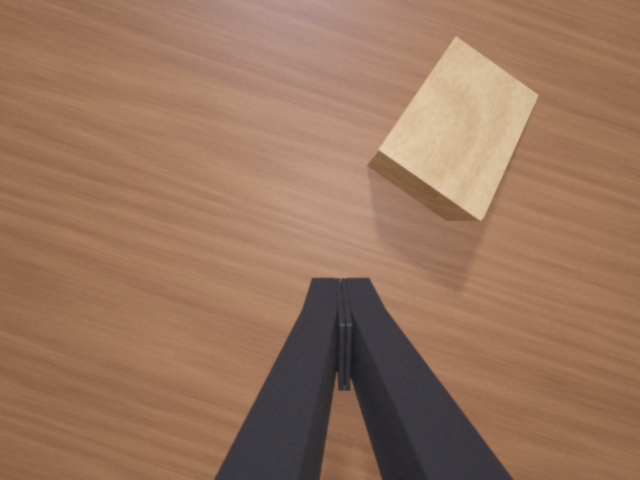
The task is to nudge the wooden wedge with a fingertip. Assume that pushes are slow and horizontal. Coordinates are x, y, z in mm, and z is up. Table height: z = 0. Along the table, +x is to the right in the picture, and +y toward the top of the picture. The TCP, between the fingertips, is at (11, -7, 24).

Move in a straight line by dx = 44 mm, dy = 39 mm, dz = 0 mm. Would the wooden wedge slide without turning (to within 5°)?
No
